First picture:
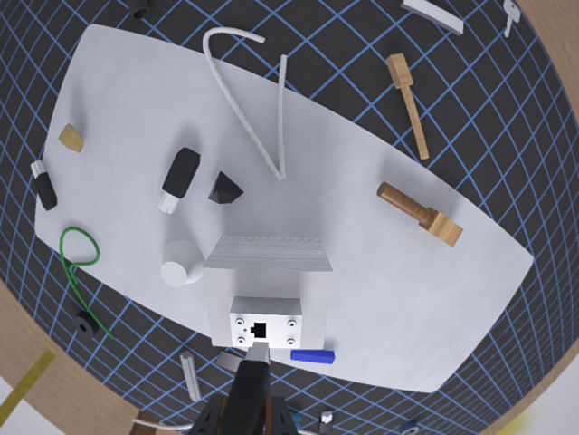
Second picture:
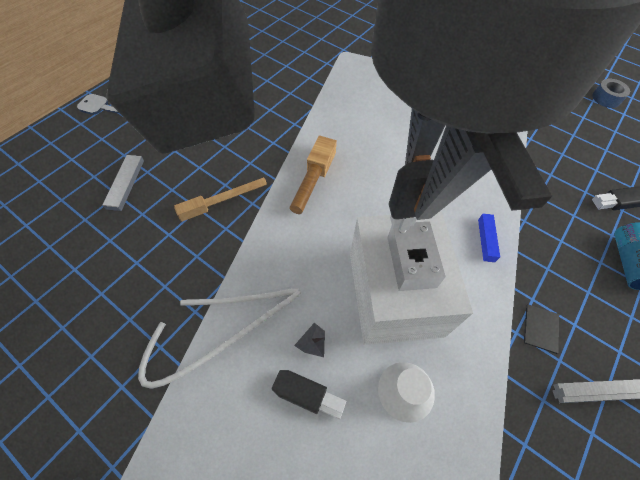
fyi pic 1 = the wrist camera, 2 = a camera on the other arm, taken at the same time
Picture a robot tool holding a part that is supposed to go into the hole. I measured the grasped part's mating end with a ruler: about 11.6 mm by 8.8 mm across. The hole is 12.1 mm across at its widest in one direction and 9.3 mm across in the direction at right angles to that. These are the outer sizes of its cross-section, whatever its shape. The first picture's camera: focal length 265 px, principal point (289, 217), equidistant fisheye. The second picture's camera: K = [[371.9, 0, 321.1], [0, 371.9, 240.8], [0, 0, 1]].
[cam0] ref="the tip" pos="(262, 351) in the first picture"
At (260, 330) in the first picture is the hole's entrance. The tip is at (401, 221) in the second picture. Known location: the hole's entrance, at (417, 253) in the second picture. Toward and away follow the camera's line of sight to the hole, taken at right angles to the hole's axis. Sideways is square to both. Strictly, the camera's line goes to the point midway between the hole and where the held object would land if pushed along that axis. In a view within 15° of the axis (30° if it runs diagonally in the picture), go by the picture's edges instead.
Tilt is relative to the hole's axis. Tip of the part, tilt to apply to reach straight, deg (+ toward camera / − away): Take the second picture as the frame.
7°
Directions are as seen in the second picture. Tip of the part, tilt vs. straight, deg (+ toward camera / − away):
-7°
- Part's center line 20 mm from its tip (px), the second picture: (408, 203)
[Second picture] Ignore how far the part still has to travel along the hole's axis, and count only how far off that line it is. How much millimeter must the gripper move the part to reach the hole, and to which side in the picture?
15.9 mm to the right
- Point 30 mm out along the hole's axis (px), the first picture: (256, 369)
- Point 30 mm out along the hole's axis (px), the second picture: (431, 228)
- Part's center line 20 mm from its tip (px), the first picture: (253, 384)
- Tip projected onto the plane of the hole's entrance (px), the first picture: (265, 307)
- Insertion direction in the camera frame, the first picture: [-0.03, -0.27, 0.96]
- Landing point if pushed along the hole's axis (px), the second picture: (390, 251)
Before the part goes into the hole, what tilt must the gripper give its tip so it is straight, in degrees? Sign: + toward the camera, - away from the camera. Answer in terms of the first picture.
+3°
